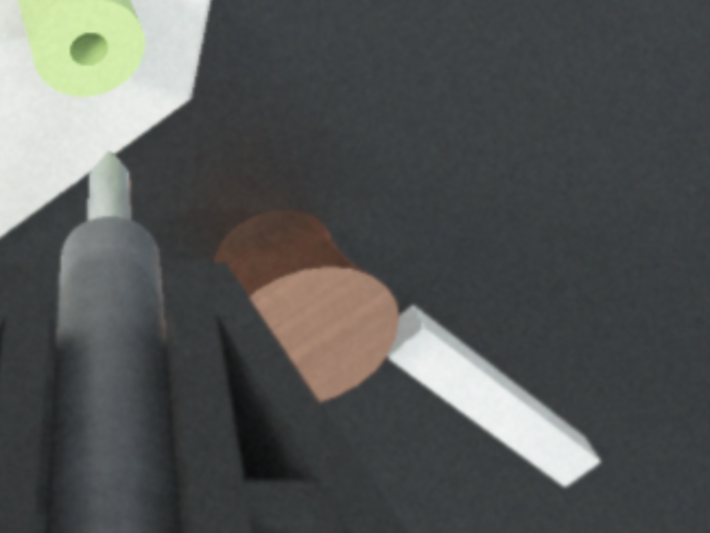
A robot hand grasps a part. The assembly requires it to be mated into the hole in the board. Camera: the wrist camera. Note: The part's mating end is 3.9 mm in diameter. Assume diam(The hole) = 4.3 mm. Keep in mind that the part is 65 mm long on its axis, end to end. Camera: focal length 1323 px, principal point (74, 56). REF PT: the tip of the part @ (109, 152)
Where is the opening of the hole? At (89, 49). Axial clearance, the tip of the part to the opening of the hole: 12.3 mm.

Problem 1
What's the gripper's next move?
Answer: Swing the part's tail end 7° right and 14° to the far side, pivoting on its tip. Move the part 1.3 mm right and 4.8 mm to the near side. Then guide it straight in.
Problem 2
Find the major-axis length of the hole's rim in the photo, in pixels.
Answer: 39 px
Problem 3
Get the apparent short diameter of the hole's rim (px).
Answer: 33 px
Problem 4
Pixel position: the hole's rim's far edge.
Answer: (93, 64)
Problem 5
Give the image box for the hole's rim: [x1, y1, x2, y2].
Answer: [69, 32, 108, 65]
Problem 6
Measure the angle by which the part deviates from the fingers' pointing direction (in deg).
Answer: 0°
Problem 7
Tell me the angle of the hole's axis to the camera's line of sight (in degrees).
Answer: 33°
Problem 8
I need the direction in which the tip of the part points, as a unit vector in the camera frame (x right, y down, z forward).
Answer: [0.02, -0.36, 0.93]
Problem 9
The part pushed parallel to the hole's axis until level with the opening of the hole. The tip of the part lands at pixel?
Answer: (88, 87)
